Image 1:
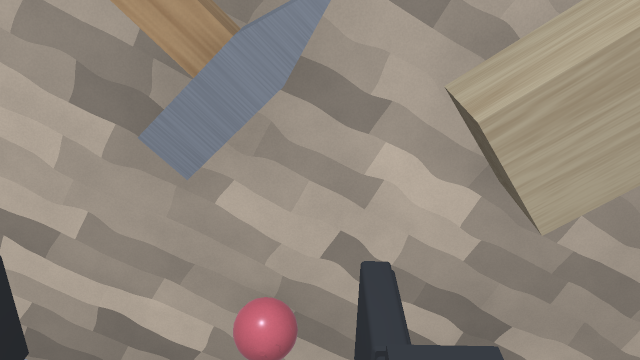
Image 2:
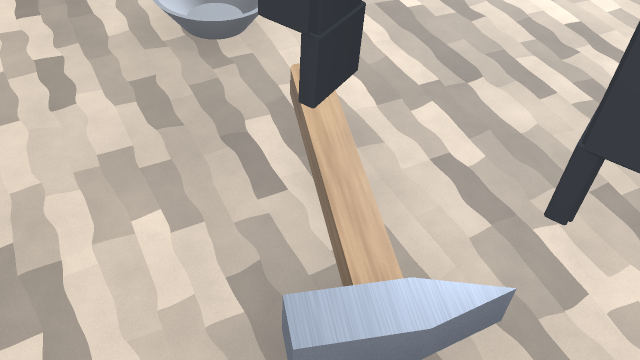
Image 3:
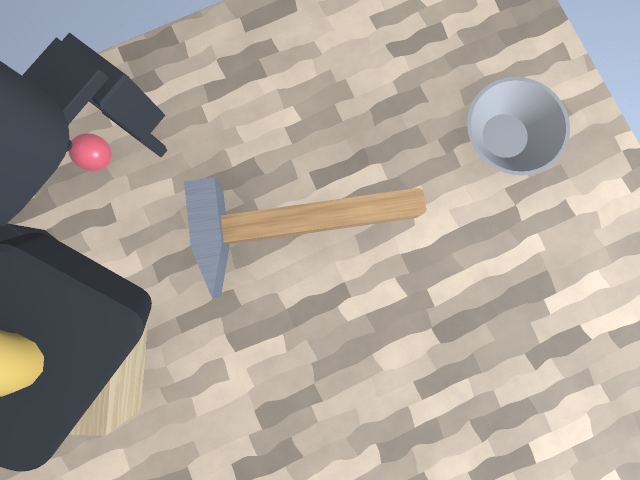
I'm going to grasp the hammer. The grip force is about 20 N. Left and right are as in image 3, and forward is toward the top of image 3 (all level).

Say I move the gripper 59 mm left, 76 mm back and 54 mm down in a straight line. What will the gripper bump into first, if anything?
Nothing
